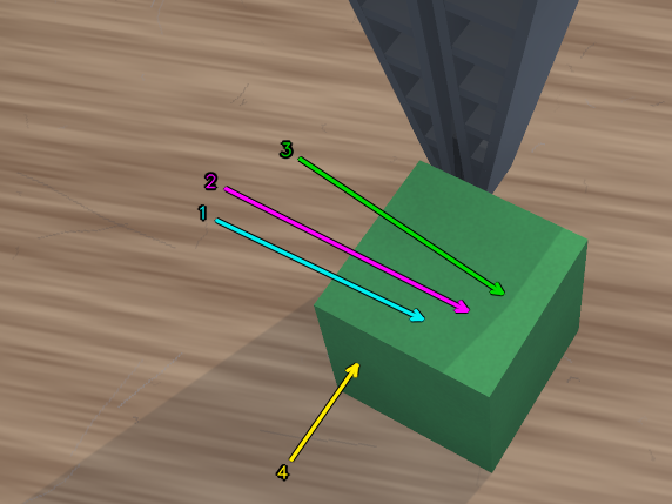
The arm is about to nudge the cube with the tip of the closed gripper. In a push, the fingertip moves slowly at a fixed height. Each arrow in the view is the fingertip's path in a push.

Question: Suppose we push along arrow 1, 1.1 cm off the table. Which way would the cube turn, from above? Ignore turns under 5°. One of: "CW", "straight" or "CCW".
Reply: straight

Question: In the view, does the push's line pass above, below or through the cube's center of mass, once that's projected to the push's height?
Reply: Through it

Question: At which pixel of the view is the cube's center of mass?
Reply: [456, 318]

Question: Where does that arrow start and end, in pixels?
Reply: From [217, 220] to [422, 319]
